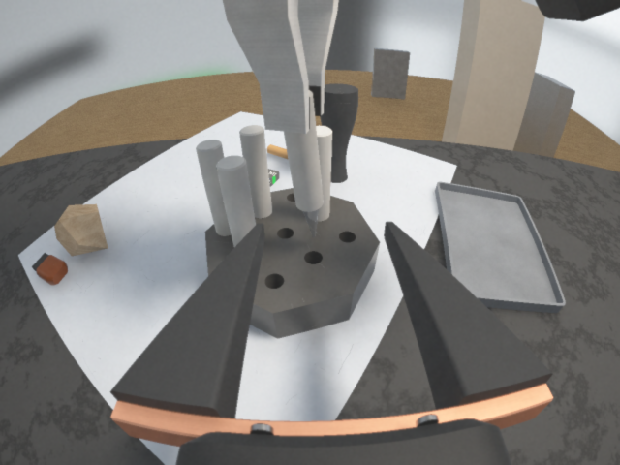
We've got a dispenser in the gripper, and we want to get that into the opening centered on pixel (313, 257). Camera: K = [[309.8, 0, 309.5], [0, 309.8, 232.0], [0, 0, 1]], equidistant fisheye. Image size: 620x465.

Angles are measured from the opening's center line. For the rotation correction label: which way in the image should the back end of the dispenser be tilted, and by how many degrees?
Right, 5°
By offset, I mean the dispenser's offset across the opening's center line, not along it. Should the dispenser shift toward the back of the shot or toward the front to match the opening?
Toward the front
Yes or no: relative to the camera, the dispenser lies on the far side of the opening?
Yes
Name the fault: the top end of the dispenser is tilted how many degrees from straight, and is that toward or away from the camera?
4 degrees toward the camera
